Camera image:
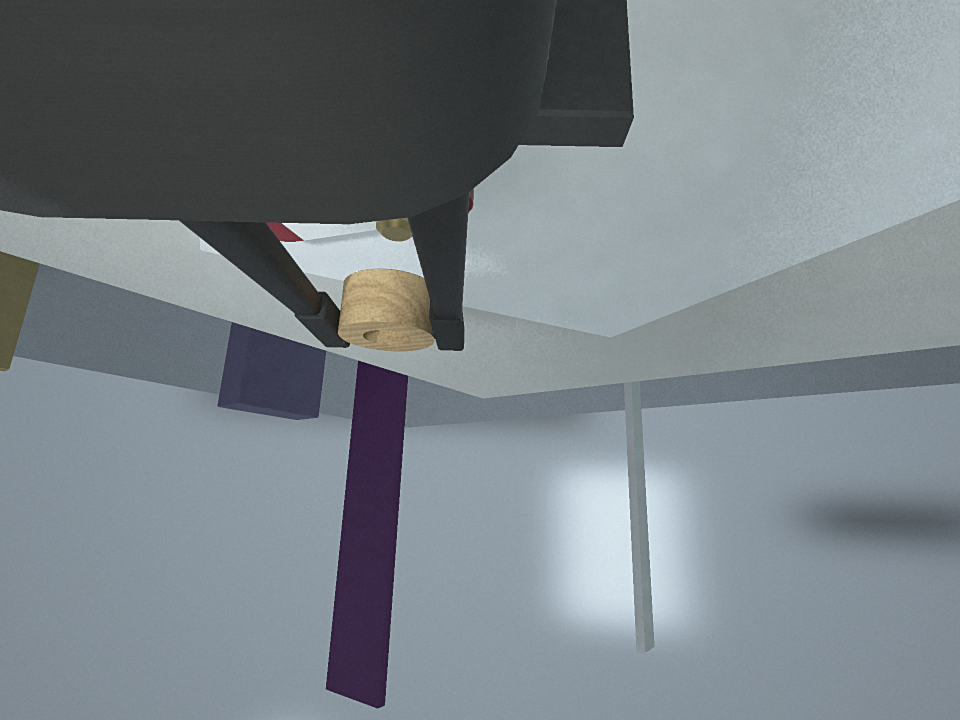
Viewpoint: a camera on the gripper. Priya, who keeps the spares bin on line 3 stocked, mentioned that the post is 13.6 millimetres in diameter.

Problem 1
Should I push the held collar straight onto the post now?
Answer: Yes. It's lined up and straight, so guide it straight on.

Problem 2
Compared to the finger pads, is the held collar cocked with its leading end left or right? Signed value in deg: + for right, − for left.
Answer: 0

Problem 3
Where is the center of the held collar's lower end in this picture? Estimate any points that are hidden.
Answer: [391, 288]

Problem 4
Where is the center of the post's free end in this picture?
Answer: [395, 234]

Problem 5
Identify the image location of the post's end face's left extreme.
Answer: [381, 232]

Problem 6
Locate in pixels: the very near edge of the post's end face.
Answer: [396, 227]

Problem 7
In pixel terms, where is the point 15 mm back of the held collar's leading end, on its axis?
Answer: [387, 332]

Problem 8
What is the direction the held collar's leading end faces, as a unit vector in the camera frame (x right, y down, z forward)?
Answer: [0.03, -0.96, 0.27]

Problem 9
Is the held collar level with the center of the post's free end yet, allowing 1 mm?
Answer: no

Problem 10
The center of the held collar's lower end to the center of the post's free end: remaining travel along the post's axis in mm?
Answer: 19.7 mm

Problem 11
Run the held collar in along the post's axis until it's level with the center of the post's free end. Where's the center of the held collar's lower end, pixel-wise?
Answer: [395, 233]

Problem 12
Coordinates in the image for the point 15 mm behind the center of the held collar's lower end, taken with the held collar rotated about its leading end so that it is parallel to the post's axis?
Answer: [387, 332]
